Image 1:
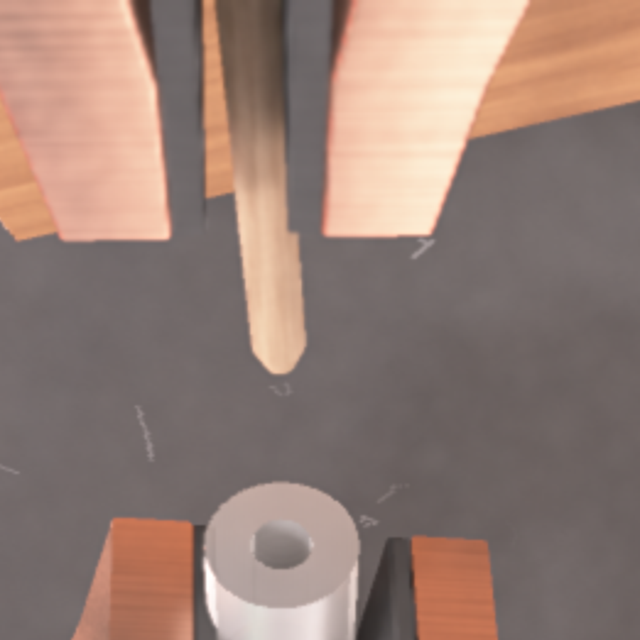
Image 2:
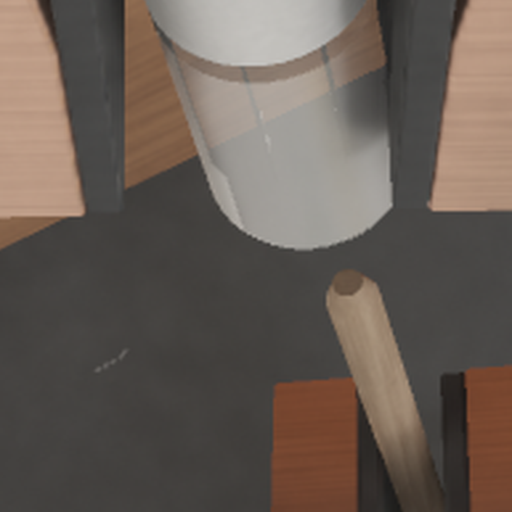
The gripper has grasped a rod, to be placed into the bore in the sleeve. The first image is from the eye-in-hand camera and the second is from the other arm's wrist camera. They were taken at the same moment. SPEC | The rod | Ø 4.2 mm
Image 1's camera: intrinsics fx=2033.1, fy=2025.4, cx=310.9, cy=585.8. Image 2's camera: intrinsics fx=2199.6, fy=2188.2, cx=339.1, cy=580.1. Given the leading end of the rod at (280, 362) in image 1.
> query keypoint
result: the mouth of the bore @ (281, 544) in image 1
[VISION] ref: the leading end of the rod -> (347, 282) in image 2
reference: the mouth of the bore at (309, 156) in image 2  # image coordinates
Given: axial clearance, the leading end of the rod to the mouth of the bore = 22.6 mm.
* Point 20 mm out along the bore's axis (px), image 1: (281, 401)
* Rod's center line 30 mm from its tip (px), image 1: (255, 93)
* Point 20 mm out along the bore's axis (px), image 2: (343, 289)
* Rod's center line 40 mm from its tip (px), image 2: (420, 494)
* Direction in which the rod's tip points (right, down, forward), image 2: [-0.17, -0.37, -0.91]
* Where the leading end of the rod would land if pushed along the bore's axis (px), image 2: (309, 131)
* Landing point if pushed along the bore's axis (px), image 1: (280, 526)
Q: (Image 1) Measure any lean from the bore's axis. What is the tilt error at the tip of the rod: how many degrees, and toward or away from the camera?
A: 3.5° away from the camera
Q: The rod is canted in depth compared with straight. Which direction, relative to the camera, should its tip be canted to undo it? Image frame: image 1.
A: Toward the camera
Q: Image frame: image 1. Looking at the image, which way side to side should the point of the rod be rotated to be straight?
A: Left
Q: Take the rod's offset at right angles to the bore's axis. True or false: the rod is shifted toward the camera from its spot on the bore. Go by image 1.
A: False
